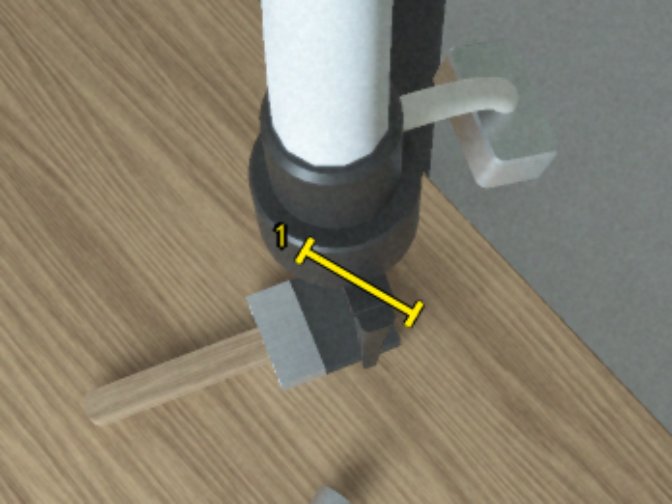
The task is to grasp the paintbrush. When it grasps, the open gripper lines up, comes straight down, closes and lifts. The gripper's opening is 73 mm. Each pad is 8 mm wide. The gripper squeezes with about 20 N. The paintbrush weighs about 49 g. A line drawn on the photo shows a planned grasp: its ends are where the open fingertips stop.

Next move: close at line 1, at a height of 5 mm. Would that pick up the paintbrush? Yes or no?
No
